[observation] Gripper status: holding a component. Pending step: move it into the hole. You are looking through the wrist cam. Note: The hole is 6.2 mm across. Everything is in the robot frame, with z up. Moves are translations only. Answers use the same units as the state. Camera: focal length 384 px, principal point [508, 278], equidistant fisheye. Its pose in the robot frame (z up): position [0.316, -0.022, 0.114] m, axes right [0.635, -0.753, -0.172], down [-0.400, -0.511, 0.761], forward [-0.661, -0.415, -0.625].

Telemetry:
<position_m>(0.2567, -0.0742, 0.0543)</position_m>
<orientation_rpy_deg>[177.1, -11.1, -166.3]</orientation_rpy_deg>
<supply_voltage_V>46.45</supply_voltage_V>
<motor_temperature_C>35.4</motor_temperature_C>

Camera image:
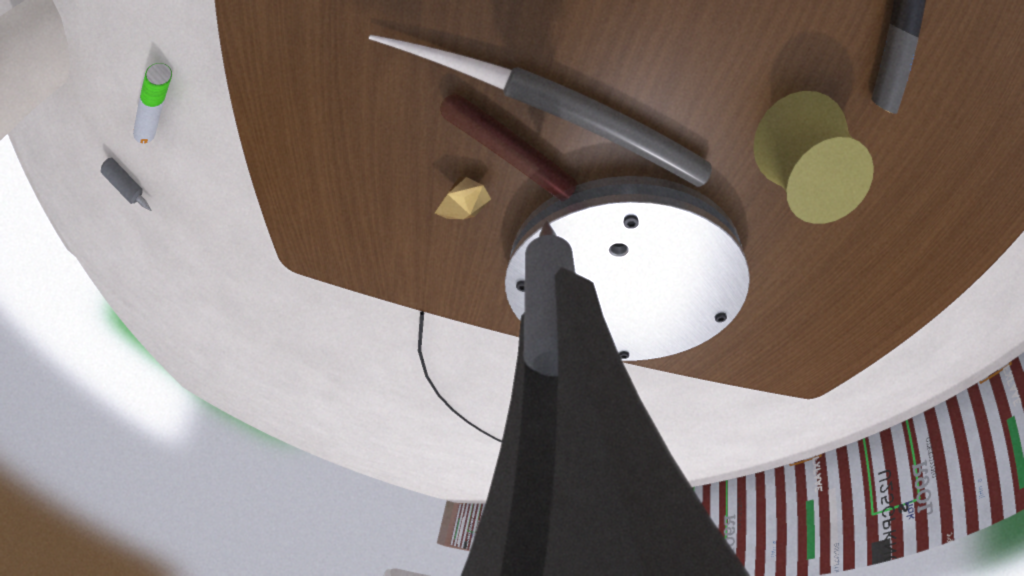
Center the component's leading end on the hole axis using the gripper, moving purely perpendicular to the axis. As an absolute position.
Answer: (0.2629, -0.1041, 0.0543)
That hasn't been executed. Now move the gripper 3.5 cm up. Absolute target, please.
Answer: (0.2567, -0.0742, 0.0893)
